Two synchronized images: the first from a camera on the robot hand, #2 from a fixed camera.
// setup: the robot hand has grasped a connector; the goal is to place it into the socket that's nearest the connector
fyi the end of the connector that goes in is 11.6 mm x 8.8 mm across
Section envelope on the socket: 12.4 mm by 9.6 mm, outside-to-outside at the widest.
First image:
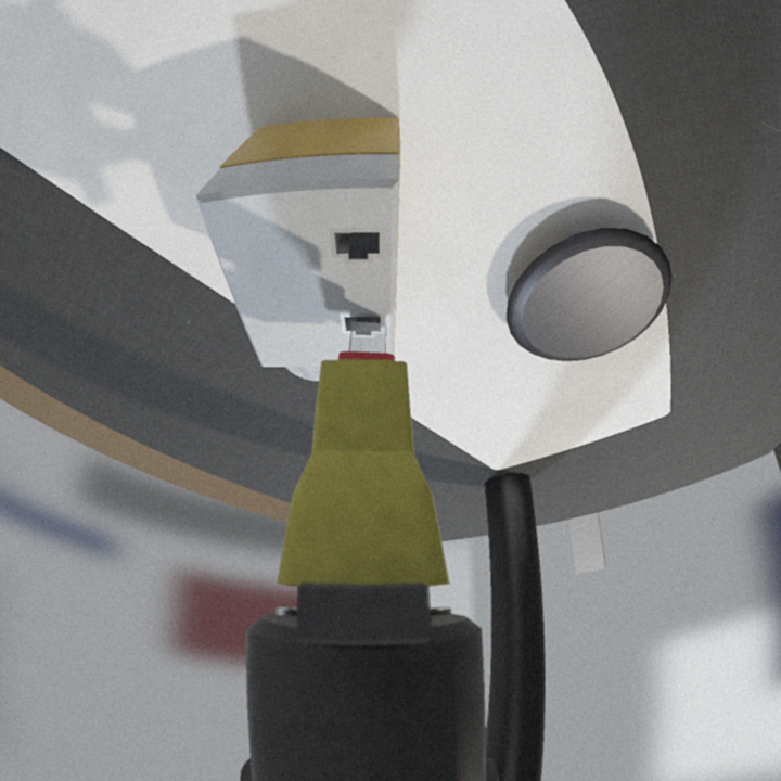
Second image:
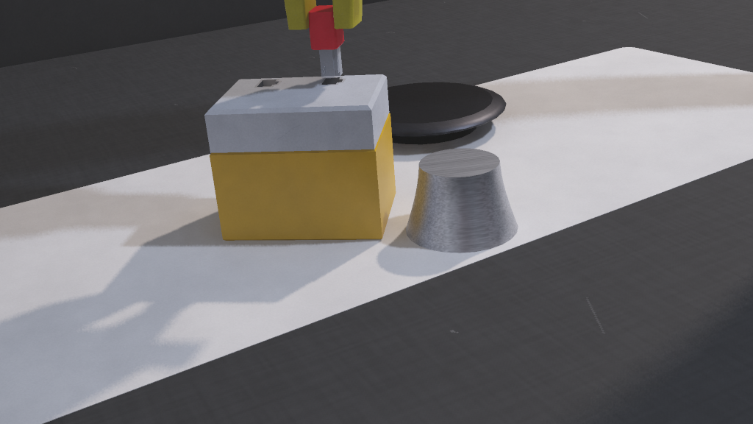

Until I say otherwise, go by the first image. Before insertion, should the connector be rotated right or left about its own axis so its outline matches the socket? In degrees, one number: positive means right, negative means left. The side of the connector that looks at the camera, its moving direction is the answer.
-4
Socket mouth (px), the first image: [362, 323]
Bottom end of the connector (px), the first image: [369, 328]
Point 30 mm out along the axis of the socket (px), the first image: [357, 398]
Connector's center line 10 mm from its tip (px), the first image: [367, 351]
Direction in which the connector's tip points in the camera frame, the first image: [0.01, -0.84, 0.54]
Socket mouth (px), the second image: [330, 81]
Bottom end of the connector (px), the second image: [330, 75]
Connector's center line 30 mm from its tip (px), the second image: [325, 15]
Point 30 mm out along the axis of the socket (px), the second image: [325, 21]
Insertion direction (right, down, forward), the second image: [0.07, 0.91, 0.41]
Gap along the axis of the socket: 2.4 mm
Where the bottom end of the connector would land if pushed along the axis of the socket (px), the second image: [331, 79]
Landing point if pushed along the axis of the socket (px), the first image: [369, 323]
